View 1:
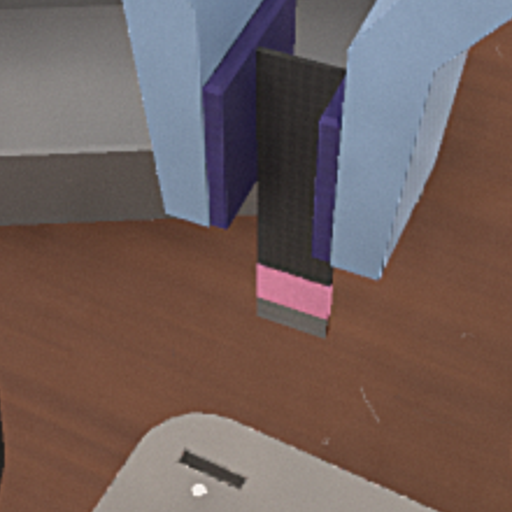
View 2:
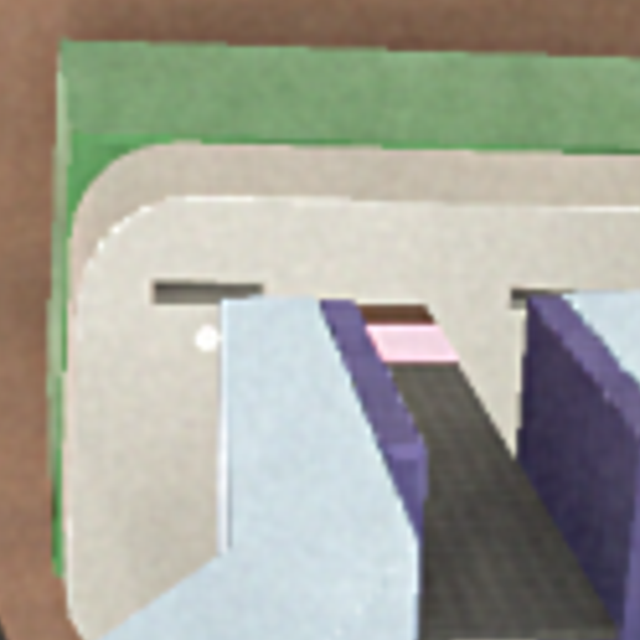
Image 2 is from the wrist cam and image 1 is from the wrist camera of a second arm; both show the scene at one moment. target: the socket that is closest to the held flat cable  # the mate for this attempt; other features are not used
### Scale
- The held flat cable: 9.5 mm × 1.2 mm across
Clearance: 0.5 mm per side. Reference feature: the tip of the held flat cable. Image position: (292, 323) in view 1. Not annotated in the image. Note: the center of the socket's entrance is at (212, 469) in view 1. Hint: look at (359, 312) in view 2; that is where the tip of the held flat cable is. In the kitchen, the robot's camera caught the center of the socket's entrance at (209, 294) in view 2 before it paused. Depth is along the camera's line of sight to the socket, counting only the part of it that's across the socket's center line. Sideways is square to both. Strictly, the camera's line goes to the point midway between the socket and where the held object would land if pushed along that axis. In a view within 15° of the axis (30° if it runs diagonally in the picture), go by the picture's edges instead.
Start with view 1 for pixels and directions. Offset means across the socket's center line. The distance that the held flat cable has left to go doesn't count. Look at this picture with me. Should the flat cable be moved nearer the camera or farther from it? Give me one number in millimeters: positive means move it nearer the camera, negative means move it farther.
+5.6 mm
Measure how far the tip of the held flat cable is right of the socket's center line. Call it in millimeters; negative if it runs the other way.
+10.2
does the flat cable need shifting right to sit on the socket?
no
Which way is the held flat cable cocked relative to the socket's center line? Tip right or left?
Right
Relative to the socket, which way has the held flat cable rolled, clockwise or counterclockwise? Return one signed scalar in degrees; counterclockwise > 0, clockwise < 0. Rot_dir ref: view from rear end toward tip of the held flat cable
+3.0
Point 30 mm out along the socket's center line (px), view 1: (211, 352)
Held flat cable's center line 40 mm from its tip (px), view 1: (302, 70)
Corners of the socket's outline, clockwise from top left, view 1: (185, 449), (246, 477), (239, 489), (178, 460)
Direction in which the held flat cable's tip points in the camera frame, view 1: [0.04, 0.55, 0.83]
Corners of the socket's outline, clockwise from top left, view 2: (153, 282), (266, 284), (265, 307), (152, 304)
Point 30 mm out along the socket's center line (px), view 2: (256, 432)
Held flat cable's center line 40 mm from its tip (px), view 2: (508, 622)
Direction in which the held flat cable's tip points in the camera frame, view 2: [-0.01, -0.28, 0.96]
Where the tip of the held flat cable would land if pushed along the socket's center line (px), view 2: (291, 200)
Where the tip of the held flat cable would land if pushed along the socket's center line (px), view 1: (280, 440)
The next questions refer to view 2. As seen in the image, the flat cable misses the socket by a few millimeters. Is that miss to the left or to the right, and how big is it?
To the right, 10.4 mm
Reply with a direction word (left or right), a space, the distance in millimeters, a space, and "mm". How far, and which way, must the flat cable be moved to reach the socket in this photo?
left 10.4 mm
